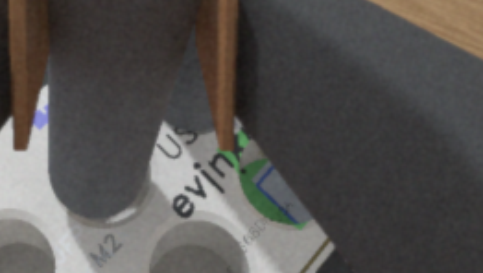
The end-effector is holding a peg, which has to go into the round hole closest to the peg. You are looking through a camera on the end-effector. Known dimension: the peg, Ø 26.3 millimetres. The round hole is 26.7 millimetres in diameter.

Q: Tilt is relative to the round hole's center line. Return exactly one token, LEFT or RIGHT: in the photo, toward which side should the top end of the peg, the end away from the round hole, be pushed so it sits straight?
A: LEFT
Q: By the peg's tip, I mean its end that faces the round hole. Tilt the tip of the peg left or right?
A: Right
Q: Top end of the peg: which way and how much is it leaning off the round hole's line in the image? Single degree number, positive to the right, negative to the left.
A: 4°
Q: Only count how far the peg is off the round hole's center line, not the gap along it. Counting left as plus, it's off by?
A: 2 mm
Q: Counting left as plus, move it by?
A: -2 mm
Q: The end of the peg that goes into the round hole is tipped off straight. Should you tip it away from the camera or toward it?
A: toward
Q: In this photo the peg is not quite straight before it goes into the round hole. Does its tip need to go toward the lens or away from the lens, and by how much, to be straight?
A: Toward the lens, 2°
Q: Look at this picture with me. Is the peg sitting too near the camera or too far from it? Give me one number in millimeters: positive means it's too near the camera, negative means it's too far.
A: +2 mm
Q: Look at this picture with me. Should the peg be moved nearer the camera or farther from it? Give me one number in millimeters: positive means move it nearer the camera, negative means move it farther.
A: -2 mm
